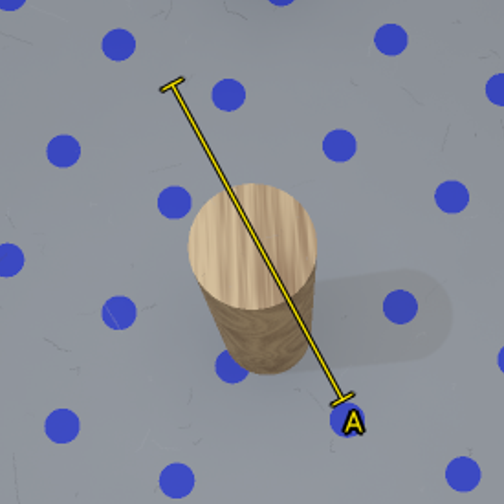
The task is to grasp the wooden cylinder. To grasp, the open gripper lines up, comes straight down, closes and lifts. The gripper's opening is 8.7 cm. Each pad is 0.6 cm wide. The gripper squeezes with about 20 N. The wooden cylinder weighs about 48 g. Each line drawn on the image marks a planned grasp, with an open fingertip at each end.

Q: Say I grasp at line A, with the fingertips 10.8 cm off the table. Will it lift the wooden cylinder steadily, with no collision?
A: No
